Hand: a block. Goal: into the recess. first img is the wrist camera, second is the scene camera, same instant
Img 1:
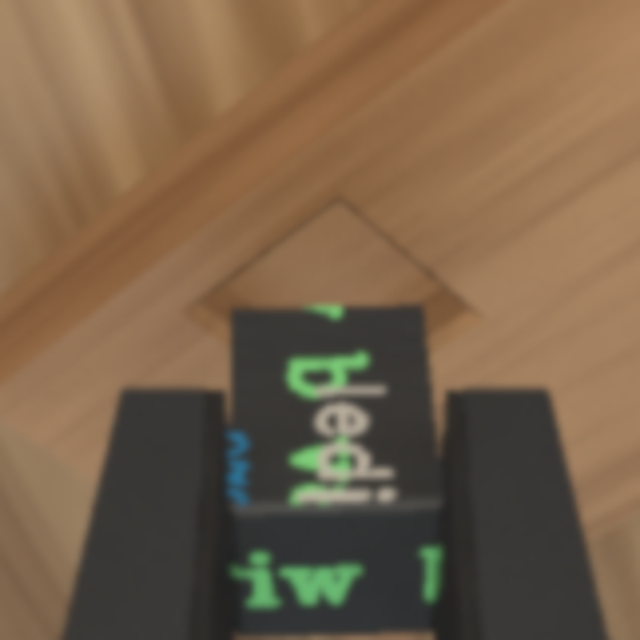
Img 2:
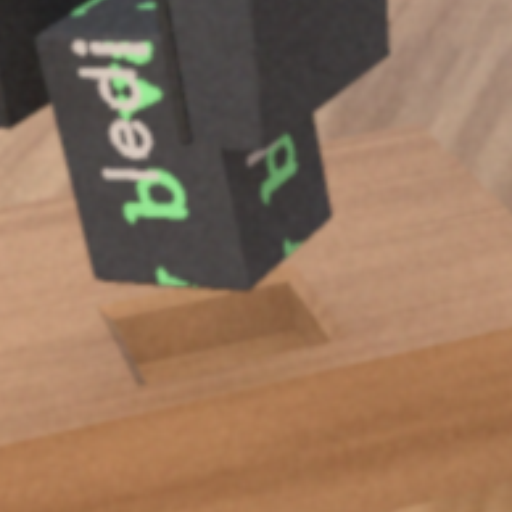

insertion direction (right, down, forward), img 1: [-0.02, -0.74, 0.67]
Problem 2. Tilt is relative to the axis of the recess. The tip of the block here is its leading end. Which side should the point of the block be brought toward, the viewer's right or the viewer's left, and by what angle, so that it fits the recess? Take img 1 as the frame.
The viewer's right, 2°
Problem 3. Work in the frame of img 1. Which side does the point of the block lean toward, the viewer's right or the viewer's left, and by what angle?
The viewer's left, 2°
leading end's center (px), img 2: x=216, y=252
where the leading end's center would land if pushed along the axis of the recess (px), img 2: x=228, y=320
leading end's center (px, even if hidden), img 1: x=327, y=372
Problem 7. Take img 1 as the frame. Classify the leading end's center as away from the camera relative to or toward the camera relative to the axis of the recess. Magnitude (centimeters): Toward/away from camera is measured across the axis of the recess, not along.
0.05 cm away
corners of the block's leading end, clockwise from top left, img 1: x=237, y=309, x=416, y=305, x=410, y=431, x=244, y=435
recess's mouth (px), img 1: x=333, y=315
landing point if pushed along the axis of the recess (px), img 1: x=327, y=319
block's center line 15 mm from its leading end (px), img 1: x=333, y=499
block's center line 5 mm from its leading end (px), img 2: x=205, y=201
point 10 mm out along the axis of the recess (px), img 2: x=202, y=220
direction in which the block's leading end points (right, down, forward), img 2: [0.10, 0.84, 0.53]
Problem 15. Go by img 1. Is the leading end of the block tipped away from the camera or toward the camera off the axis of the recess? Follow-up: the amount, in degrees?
1° away
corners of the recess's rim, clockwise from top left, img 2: x=110, y=308, x=286, y=270, x=334, y=336, x=147, y=378
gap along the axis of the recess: 0.68 cm
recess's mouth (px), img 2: x=220, y=322
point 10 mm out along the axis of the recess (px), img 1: x=334, y=394
